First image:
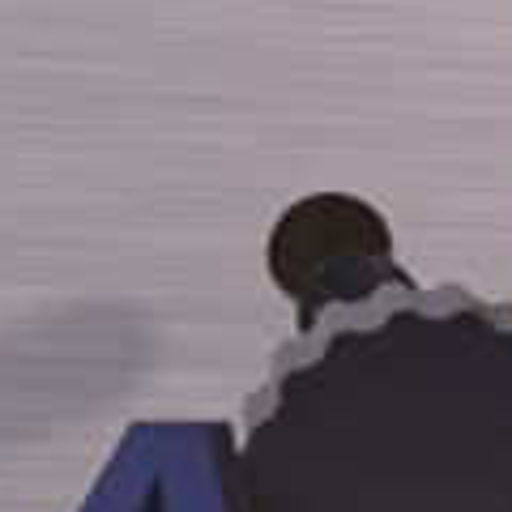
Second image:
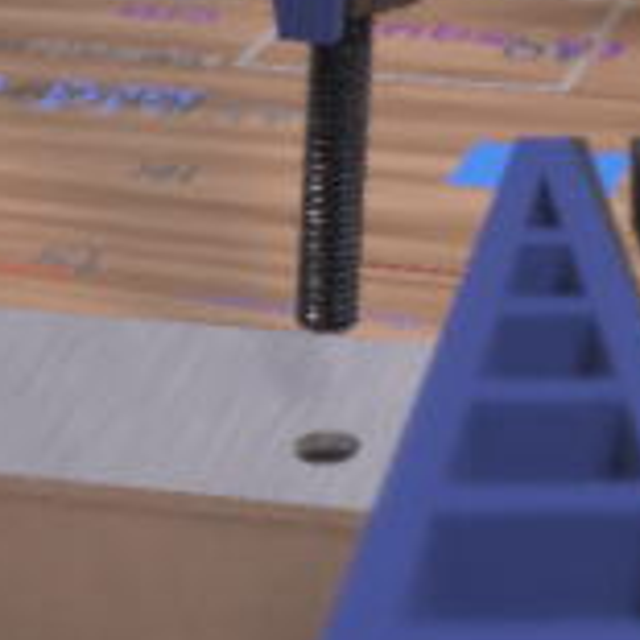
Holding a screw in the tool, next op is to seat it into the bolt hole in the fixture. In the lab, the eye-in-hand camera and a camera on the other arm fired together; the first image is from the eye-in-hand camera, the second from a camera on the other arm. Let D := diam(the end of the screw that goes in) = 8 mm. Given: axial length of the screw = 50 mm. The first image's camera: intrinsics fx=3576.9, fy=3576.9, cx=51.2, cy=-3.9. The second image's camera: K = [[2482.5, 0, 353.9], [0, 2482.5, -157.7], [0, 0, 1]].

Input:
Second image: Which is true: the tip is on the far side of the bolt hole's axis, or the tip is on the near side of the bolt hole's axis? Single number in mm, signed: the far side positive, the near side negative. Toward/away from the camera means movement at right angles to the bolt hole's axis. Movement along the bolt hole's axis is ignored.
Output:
-0.5
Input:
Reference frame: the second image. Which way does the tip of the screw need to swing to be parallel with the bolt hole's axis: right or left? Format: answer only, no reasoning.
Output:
Right
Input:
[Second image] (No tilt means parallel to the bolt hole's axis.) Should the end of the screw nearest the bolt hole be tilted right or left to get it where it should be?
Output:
right
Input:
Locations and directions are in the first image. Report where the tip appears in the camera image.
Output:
[358, 310]
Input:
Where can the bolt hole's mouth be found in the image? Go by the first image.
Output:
[330, 254]
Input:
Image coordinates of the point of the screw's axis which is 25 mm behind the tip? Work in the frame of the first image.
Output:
[391, 393]
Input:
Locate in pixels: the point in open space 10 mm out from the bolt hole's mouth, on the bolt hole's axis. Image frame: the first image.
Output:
[343, 293]
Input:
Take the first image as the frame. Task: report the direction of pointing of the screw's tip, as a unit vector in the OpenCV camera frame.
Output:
[0.01, -0.10, 1.00]
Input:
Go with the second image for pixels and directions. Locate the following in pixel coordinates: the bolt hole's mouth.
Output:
[325, 447]
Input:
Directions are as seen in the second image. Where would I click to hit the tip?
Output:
[326, 322]
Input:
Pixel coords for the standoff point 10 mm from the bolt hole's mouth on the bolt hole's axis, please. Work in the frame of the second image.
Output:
[322, 373]
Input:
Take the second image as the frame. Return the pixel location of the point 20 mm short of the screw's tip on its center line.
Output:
[334, 168]
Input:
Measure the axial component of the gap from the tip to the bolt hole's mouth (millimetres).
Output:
17.1
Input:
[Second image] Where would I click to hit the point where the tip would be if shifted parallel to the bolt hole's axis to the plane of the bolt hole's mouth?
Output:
[331, 449]
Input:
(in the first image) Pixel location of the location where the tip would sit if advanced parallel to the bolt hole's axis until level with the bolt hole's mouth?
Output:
[335, 242]
